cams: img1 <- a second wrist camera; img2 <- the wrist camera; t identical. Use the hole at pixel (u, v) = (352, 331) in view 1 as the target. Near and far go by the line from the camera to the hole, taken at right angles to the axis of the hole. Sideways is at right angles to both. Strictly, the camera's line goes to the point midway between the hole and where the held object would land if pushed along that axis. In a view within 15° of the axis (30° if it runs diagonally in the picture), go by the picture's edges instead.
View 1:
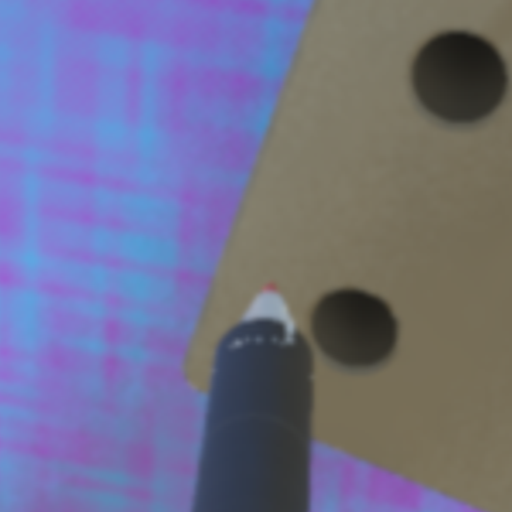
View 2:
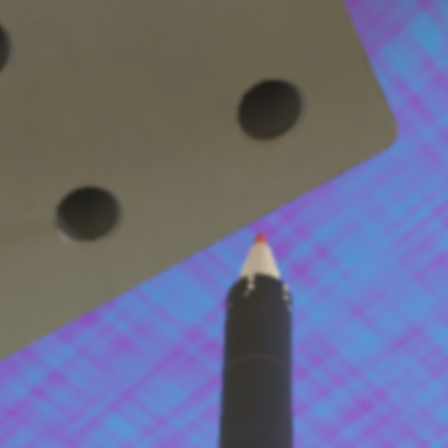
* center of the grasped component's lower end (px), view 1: (270, 286)
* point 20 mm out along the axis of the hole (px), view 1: (313, 420)
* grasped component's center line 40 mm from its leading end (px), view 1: (255, 462)
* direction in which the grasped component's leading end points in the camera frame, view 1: [0.00, -0.46, 0.89]
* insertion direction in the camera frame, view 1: [0.21, -0.52, 0.83]
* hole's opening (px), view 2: (270, 112)
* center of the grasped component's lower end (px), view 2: (260, 234)
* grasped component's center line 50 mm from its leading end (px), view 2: (256, 427)
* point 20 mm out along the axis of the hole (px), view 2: (297, 183)
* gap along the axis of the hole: 13 mm
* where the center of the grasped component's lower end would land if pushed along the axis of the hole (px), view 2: (244, 188)
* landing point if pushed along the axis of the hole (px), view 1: (299, 232)
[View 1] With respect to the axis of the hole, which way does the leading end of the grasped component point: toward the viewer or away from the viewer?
away
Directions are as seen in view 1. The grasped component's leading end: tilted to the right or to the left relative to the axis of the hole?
left
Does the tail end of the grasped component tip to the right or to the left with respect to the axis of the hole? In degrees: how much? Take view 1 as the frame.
right, 9 degrees
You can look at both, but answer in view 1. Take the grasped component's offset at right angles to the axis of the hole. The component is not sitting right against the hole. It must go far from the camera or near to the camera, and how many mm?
Far from the camera, by 9 mm.
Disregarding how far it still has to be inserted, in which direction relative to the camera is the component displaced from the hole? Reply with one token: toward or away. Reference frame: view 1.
toward
